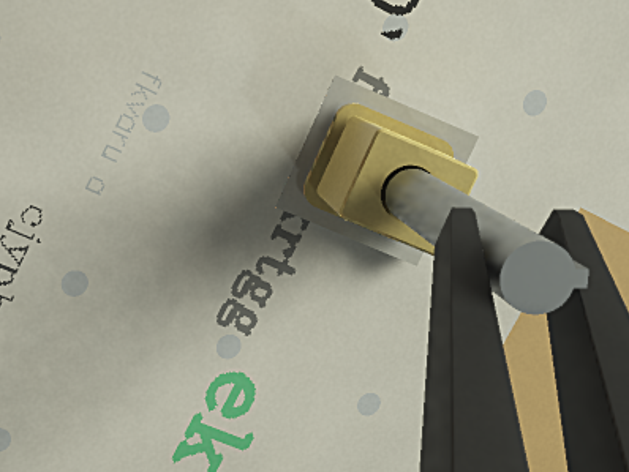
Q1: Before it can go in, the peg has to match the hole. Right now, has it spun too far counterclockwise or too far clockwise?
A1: counterclockwise
